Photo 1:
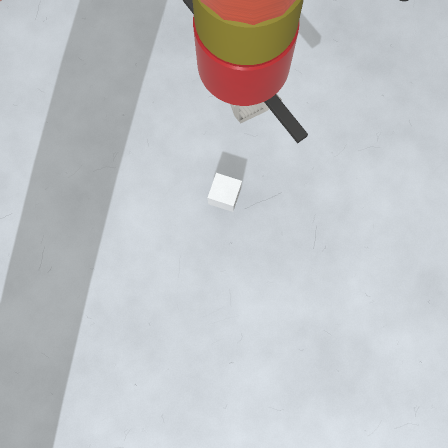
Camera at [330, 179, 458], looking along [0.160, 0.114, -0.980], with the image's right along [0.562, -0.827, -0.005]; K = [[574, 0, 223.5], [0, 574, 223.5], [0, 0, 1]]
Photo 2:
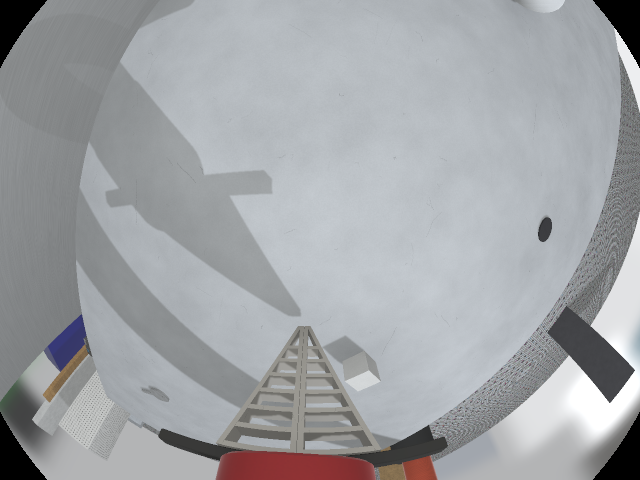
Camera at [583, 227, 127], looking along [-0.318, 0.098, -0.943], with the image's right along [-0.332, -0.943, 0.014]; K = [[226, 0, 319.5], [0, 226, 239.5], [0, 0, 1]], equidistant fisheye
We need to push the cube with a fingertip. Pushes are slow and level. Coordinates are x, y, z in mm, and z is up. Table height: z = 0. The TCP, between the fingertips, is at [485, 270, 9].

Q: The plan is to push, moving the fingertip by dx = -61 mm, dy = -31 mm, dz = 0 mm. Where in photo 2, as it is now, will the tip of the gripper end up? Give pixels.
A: [366, 367]

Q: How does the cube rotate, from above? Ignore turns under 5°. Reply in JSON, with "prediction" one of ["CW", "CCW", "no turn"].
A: {"prediction": "CW"}
